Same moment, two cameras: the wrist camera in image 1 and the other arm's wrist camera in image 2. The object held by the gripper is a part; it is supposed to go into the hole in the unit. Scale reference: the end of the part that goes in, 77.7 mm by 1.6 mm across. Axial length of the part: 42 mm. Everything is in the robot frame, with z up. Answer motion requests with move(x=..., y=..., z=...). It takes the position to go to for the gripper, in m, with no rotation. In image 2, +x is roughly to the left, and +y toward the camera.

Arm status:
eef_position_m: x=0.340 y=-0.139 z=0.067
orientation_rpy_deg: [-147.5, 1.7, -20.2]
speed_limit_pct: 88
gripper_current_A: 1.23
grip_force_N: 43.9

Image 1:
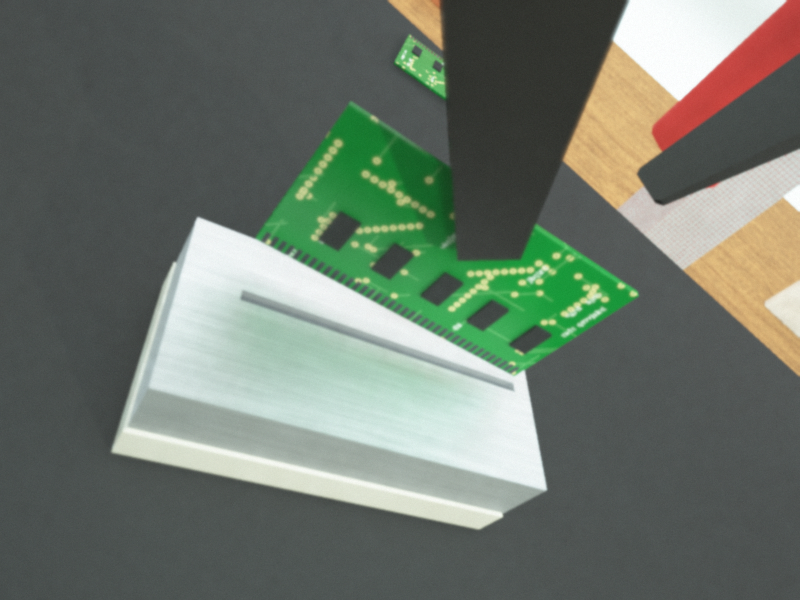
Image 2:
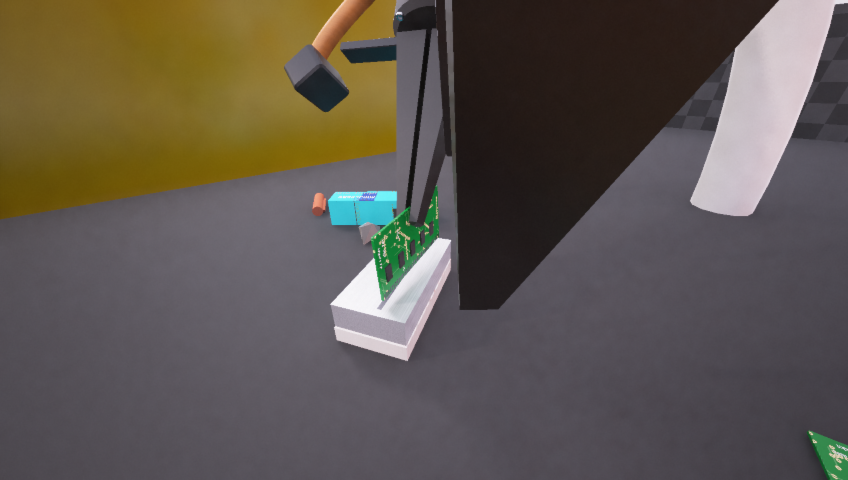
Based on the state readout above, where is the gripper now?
x=0.340 y=-0.139 z=0.067
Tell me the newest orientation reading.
[-147.5, 1.7, -20.2]
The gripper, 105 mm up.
move(x=0.340, y=-0.139, z=0.172)
